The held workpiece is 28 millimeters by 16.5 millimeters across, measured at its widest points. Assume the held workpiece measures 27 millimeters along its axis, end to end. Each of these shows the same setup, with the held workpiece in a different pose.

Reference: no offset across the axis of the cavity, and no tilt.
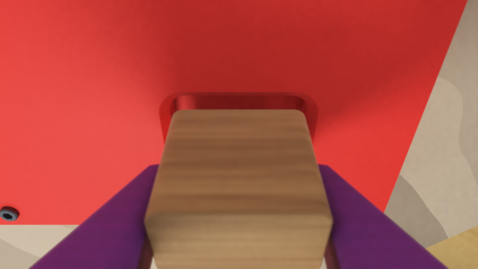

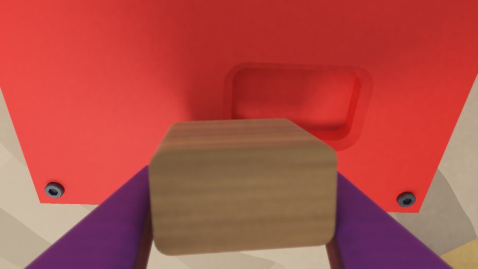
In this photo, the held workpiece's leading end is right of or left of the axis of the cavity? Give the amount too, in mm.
left, 15.9 mm
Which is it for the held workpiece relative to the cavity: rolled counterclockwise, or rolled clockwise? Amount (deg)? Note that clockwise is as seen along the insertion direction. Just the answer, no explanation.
counterclockwise, 2.4 degrees
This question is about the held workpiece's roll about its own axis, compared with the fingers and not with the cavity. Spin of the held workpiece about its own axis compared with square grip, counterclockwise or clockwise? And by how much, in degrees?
counterclockwise, 1.0 degrees
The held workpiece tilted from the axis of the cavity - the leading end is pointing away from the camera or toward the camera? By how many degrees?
away, 19.1 degrees
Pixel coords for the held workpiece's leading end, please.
[232, 155]

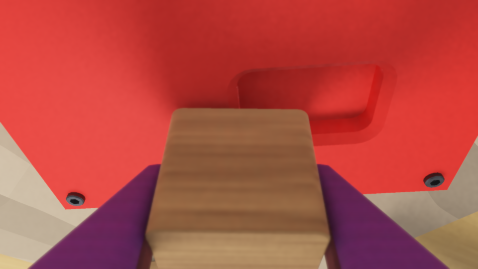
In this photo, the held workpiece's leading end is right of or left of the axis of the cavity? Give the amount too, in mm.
left, 15.5 mm
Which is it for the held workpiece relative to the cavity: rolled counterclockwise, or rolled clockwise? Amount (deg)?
clockwise, 4.3 degrees
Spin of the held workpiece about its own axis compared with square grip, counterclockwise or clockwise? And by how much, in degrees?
0.0 degrees
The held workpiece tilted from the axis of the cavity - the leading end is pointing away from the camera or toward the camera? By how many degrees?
toward, 1.9 degrees
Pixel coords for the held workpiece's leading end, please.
[239, 136]

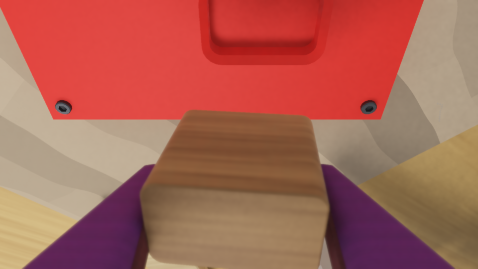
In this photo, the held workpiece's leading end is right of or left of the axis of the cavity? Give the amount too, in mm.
left, 6.4 mm
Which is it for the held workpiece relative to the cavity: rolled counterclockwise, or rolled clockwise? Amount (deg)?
0.0 degrees
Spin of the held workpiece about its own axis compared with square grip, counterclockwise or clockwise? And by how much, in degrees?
clockwise, 0.7 degrees
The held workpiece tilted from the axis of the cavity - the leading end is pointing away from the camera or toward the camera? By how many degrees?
away, 14.8 degrees
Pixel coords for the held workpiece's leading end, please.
[246, 145]

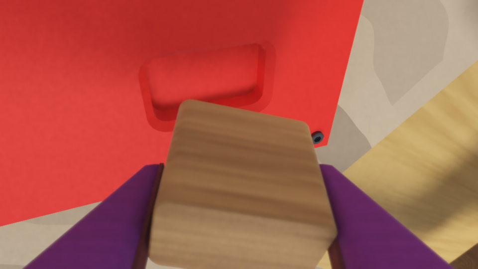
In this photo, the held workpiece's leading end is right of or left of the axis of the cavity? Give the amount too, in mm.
right, 0.1 mm
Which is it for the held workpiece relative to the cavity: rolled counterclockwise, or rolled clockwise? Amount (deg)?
clockwise, 13.2 degrees
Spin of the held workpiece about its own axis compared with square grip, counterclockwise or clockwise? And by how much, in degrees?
clockwise, 13.2 degrees
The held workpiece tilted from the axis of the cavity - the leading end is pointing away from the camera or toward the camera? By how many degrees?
away, 11.0 degrees
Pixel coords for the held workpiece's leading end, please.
[239, 140]

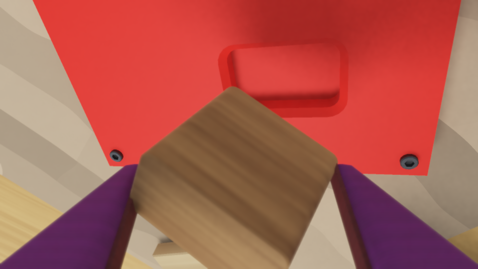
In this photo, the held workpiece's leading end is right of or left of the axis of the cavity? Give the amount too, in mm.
right, 0.9 mm
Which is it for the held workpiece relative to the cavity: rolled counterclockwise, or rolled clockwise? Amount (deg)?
clockwise, 32.0 degrees
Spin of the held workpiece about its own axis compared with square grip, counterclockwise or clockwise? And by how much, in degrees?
clockwise, 23.8 degrees
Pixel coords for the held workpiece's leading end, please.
[268, 145]

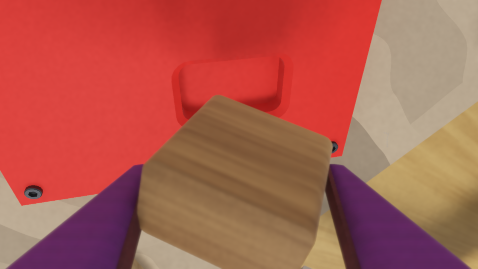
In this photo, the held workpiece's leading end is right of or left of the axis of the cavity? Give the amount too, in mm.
right, 1.3 mm
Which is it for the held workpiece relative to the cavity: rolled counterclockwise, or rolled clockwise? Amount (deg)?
clockwise, 14.5 degrees
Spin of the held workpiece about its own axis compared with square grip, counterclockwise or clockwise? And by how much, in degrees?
clockwise, 15.1 degrees
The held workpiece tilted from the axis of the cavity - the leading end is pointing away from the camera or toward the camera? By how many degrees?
away, 20.3 degrees
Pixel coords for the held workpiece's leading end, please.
[261, 145]

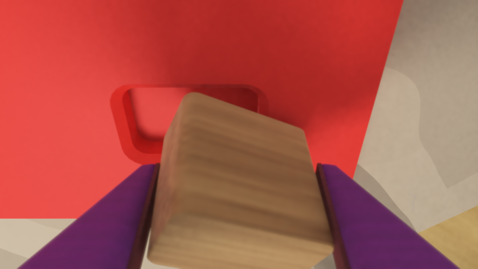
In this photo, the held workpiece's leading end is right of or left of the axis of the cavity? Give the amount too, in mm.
right, 9.6 mm
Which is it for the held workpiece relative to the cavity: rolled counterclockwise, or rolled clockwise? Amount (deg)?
clockwise, 26.0 degrees
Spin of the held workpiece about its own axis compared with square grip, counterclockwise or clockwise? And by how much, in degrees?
clockwise, 26.2 degrees
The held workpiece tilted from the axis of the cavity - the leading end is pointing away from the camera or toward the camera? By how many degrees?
toward, 6.4 degrees
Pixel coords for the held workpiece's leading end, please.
[234, 136]
